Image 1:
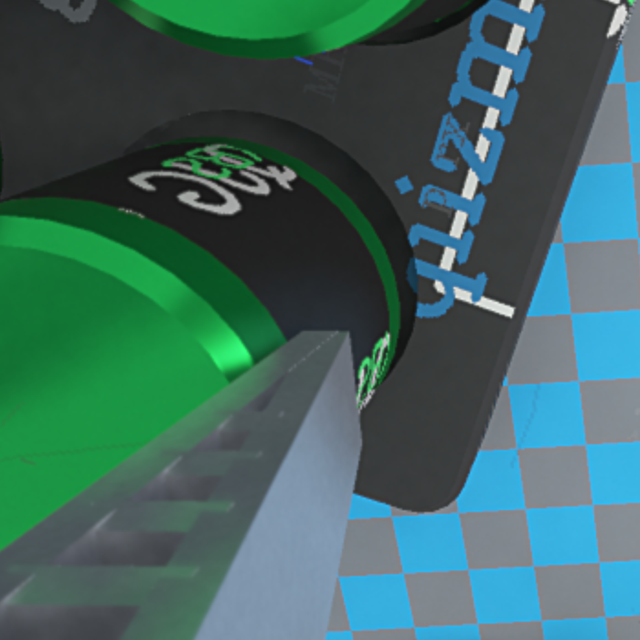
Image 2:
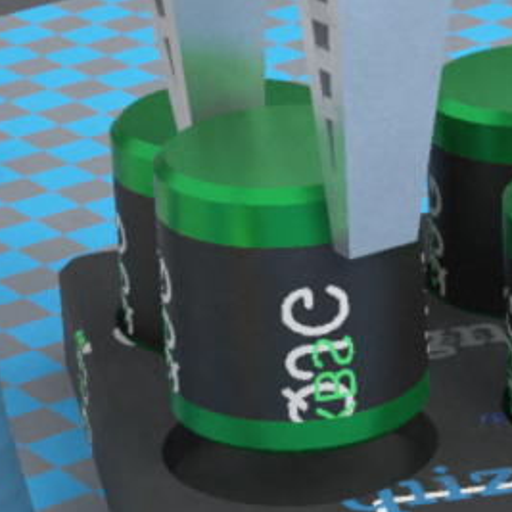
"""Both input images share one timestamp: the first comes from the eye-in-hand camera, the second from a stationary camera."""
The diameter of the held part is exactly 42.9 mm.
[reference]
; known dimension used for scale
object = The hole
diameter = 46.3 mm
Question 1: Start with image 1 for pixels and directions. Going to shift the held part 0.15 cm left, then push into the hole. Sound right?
Yes. It's already straight, so go ahead.
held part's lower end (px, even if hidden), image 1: (243, 294)
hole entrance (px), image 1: (255, 276)
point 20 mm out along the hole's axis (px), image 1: (191, 324)
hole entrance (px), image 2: (299, 443)
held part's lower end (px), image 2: (300, 403)
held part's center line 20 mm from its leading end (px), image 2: (293, 291)
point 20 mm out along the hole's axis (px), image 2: (292, 332)
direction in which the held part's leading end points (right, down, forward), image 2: [0.07, 0.96, 0.28]
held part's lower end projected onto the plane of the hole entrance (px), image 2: (303, 446)
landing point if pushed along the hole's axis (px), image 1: (265, 277)

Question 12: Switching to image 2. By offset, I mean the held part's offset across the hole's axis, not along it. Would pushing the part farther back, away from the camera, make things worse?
No

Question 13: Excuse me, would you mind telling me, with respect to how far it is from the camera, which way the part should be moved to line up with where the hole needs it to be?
Farther from the camera
